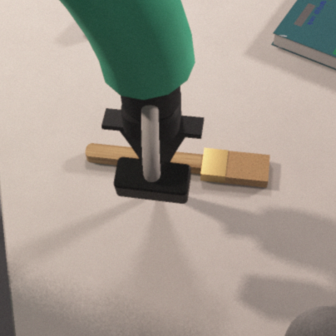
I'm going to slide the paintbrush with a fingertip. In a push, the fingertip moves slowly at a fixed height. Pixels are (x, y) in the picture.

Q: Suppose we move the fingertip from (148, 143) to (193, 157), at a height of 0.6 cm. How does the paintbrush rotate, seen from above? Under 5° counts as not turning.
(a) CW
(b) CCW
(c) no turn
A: c
